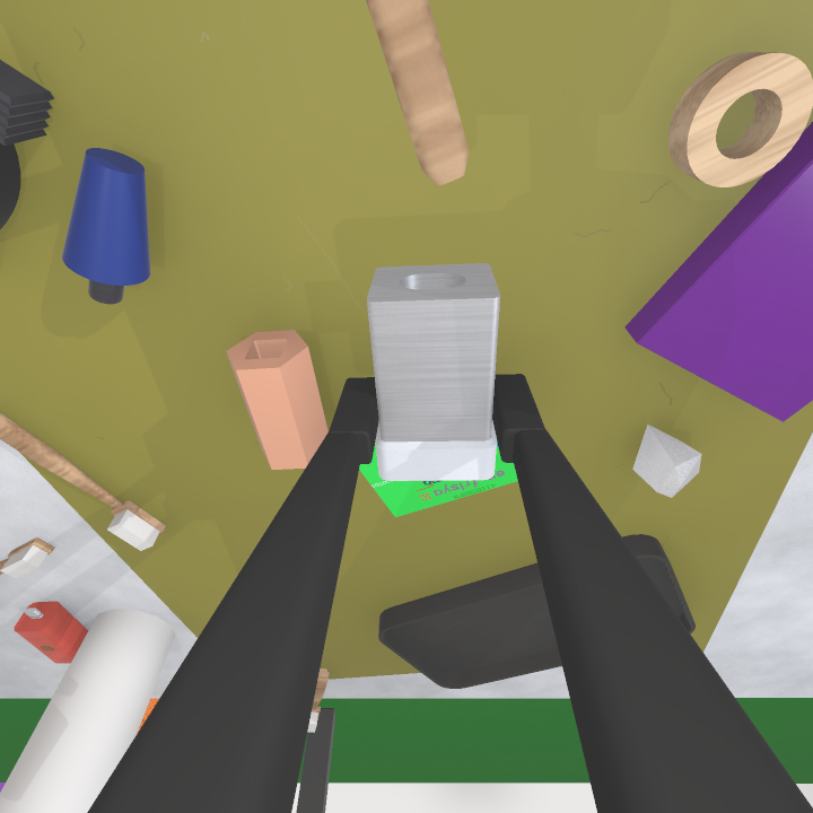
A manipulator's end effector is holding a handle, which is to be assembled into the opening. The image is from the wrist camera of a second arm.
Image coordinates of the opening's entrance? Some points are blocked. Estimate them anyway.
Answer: [432, 281]
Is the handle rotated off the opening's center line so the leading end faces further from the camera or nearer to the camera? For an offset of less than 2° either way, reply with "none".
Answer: Further
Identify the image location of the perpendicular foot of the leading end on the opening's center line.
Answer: [430, 189]
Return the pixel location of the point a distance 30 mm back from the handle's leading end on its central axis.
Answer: [400, 9]
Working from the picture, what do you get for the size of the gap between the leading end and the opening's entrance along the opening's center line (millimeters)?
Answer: 18.6 mm
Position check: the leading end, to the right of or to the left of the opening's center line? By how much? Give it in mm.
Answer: Right, 4.1 mm
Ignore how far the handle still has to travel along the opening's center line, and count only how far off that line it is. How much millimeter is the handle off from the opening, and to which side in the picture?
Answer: 4.1 mm to the right
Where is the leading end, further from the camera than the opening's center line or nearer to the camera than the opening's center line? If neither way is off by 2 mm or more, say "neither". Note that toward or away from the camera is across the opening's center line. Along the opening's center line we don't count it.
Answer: Further
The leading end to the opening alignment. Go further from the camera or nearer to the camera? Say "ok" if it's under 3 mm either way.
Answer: Nearer
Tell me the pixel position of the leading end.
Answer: [450, 179]
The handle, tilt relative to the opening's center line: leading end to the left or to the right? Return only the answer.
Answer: Right
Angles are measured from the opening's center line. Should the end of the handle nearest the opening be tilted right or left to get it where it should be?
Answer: left
